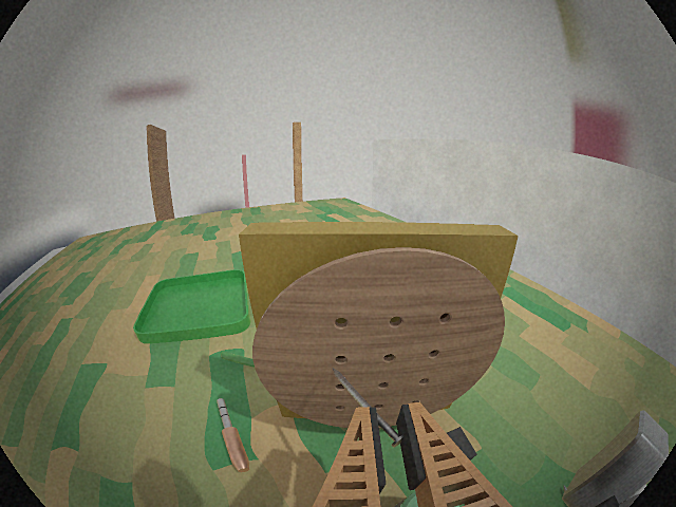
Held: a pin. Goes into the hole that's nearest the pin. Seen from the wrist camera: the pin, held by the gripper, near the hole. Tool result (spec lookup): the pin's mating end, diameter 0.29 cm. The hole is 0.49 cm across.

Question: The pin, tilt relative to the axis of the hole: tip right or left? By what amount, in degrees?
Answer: left, 32.2°
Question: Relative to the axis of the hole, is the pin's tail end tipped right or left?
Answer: right
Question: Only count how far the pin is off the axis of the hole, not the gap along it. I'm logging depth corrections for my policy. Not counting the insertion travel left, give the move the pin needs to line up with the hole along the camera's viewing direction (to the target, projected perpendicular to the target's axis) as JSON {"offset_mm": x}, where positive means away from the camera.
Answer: {"offset_mm": -3.4}
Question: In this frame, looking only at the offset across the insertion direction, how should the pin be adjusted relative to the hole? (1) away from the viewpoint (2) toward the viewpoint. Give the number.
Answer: 2
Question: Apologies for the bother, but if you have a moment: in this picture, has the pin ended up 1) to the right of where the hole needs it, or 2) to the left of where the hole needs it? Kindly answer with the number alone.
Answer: 2
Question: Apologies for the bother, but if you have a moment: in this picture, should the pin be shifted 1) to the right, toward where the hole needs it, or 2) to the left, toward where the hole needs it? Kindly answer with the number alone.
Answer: 1
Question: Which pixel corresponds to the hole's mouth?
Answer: (340,360)
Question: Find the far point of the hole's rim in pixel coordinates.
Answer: (340,363)
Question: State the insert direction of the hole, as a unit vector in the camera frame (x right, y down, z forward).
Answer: [0.00, -0.36, 0.93]
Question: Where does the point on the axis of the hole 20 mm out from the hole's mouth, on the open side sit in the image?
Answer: (341,396)
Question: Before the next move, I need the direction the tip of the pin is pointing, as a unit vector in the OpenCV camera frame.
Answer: [-0.53, -0.30, 0.79]
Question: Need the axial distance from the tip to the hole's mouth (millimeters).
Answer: 1.9 mm
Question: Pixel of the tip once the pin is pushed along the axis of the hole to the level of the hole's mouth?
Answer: (332,364)
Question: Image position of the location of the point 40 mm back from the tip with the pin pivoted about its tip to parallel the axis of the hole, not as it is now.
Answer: (331,450)
